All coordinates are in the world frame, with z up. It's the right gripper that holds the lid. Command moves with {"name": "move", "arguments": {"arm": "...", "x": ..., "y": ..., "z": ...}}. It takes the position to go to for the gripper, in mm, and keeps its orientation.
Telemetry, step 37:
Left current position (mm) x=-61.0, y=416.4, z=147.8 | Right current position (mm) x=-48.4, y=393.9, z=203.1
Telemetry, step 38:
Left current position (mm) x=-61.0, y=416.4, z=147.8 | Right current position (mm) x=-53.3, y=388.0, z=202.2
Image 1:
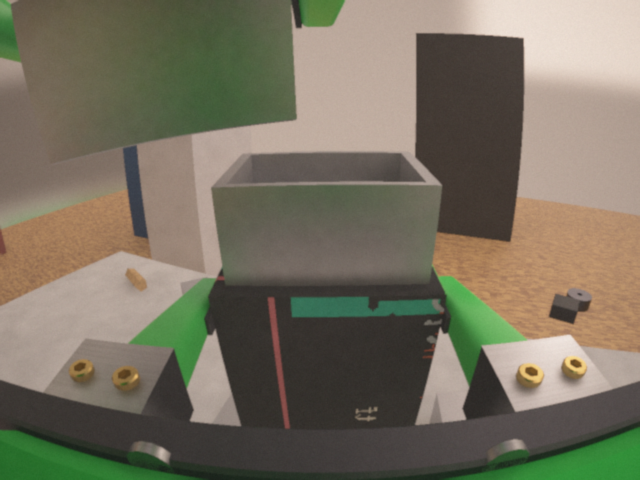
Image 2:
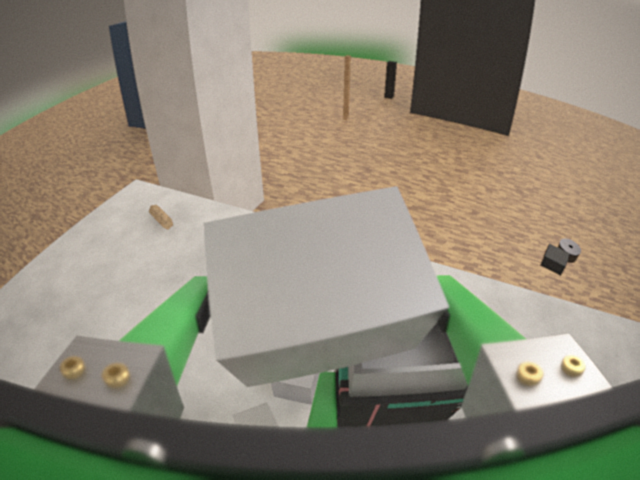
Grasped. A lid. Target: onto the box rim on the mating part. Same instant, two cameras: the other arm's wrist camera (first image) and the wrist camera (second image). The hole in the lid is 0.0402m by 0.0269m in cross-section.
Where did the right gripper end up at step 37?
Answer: x=-48.4, y=393.9, z=203.1
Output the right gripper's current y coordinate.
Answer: 388.0
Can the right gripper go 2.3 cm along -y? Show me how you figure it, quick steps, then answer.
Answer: Now at x=-53.3, y=388.0, z=202.2
Move by x=0.0, y=-23.0, z=0.0
x: -53.3 + 0.0 = -53.3
y: 388.0 - 23.0 = 365.0
z: 202.2 + 0.0 = 202.2
So: {"name": "move", "arguments": {"arm": "right", "x": -53.3, "y": 365.0, "z": 202.2}}
